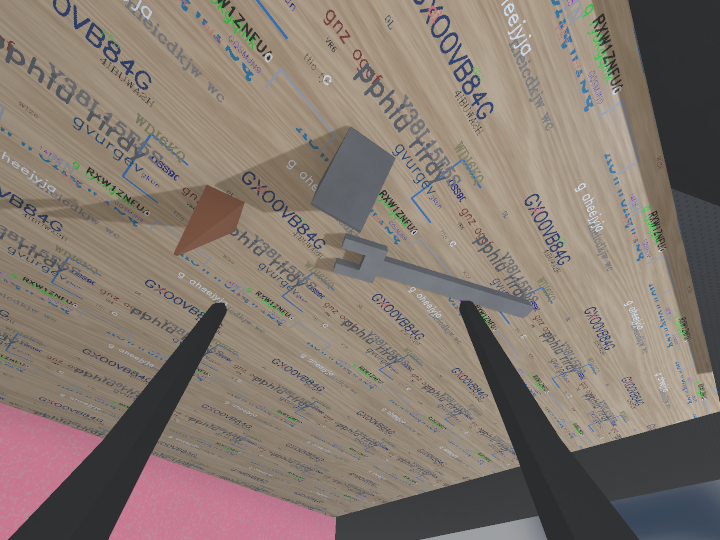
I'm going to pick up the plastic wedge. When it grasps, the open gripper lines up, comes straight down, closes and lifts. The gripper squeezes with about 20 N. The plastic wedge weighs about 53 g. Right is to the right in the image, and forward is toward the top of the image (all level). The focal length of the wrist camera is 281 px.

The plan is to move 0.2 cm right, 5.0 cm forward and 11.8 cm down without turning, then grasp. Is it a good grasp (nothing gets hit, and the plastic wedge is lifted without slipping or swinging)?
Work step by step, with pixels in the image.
Open fingertips: [275, 140] and [429, 138]
Their height above the table: 2.7 cm
Way in: clear.
Between the pads: nothing. They close 1.7 cm to the side of it.
Answer: No.

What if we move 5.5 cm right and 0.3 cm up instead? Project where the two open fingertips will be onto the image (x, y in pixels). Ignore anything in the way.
[342, 311] and [582, 309]

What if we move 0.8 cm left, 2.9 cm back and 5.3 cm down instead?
[255, 285] and [416, 283]

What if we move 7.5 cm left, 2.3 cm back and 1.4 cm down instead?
[111, 319] and [308, 318]

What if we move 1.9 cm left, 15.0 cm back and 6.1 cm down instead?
[274, 379] and [389, 379]

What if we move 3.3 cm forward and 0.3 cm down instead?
[206, 241] and [474, 238]

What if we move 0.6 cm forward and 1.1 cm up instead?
[211, 312] and [470, 310]

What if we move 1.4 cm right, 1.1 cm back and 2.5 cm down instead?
[274, 290] and [468, 289]

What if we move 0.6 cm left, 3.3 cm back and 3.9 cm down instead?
[253, 303] and [422, 301]
